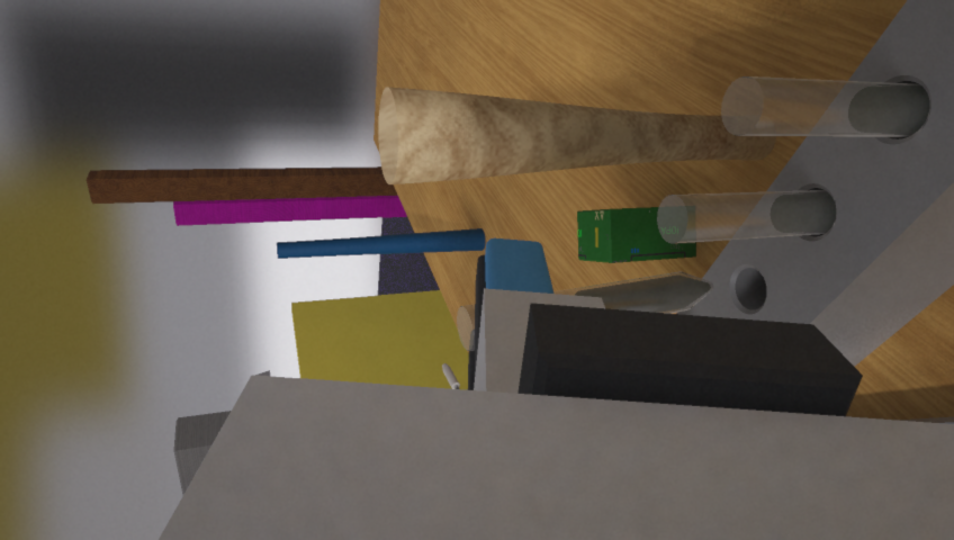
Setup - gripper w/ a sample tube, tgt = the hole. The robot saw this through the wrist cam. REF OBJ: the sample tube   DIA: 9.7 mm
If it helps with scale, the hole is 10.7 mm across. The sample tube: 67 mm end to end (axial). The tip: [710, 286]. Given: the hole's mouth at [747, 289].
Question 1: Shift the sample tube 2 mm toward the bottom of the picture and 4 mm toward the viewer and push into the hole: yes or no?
No. Tilt the sample tube's back end 3.6 deg toward the top of the picture, pivoting on its tip. Then make that move, and slide it straight in.
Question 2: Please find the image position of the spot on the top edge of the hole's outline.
[744, 268]
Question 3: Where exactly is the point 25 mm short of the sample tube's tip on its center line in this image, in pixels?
[627, 300]
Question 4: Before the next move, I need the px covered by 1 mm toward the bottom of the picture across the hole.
4.0
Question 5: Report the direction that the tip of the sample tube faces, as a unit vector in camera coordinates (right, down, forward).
[0.92, -0.13, 0.36]
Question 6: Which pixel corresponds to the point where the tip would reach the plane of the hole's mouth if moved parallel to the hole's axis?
[736, 283]
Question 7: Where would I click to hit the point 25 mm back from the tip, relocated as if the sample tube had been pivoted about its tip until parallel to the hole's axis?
[625, 294]
